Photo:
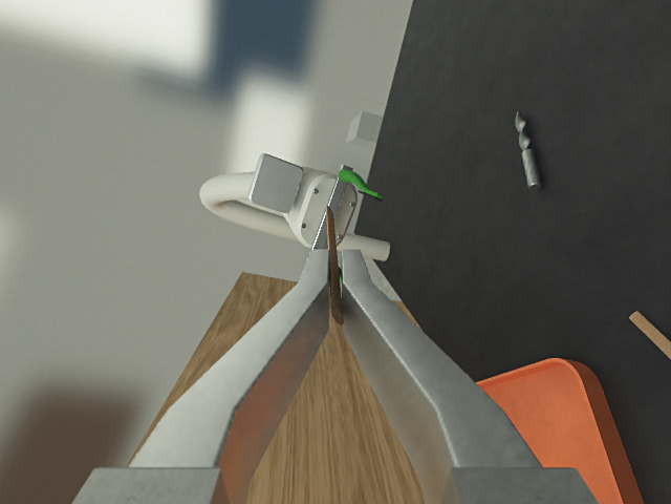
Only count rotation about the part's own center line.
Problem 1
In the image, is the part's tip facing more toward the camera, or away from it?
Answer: away
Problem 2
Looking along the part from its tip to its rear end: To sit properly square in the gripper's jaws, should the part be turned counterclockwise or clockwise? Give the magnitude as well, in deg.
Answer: 24 deg counterclockwise
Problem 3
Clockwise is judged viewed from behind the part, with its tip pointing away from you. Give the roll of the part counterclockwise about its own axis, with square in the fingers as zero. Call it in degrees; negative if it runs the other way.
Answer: 24
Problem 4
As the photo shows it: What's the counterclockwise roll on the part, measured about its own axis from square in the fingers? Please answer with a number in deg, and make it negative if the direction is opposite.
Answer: 24
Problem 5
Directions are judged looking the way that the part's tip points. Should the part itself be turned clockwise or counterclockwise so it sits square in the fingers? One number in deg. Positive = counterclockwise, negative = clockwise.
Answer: -24
